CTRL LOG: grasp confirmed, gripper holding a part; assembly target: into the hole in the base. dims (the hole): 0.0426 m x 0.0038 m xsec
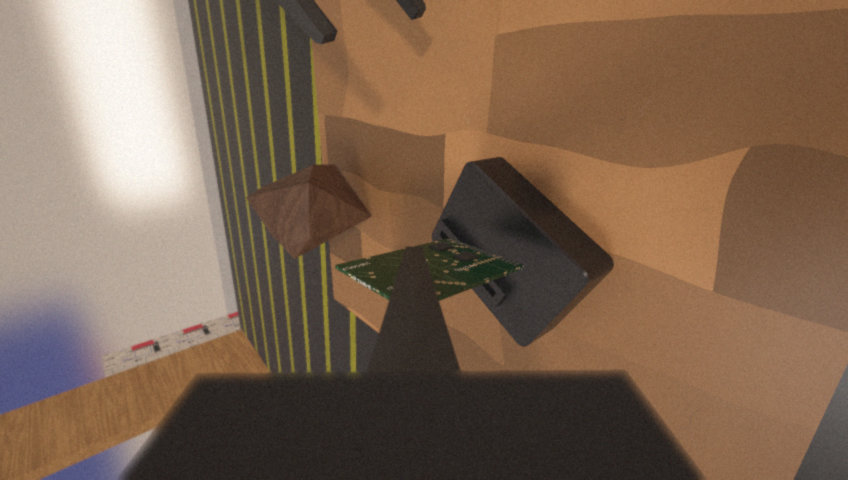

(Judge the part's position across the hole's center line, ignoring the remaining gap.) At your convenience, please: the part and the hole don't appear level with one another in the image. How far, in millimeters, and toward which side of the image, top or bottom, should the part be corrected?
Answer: Toward the bottom, 2 mm
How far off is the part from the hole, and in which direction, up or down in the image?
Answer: 2 mm up
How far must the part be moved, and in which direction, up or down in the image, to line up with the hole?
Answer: 2 mm down
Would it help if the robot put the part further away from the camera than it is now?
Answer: Yes
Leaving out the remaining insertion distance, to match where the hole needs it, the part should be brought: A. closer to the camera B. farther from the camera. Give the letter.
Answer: B
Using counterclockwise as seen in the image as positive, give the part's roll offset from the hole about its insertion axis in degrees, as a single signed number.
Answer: 29
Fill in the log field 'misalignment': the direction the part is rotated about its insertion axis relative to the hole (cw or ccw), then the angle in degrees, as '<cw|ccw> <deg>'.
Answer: ccw 29
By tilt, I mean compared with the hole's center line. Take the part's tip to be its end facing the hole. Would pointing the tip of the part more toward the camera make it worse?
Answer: No
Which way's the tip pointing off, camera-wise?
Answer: Away from the camera.
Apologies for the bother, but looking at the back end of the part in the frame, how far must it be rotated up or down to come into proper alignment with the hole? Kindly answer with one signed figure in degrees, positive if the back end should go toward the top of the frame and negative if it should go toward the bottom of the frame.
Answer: -3°
